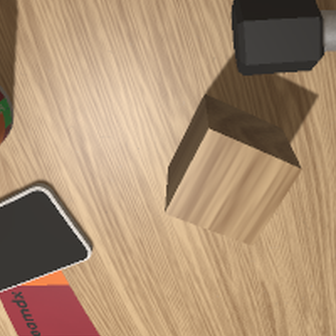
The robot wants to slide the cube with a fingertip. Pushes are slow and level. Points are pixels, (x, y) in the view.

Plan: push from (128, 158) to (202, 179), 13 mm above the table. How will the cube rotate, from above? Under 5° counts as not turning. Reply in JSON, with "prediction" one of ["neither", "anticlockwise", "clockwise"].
{"prediction": "anticlockwise"}

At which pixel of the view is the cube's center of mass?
(228, 167)

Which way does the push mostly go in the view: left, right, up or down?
right
